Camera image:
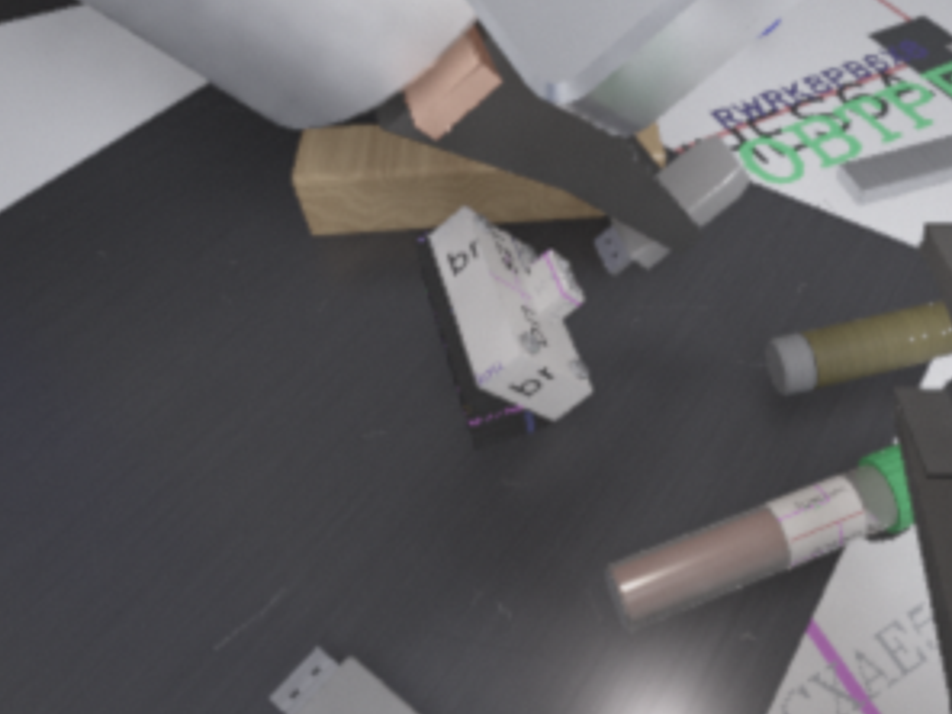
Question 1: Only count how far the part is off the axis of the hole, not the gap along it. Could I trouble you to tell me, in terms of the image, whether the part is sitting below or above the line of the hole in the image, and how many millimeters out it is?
Below, 4 mm

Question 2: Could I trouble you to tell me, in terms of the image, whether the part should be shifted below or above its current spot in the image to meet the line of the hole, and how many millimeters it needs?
Above, 4 mm

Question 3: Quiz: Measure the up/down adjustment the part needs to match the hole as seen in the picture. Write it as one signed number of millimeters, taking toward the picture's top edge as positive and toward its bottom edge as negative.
+4 mm
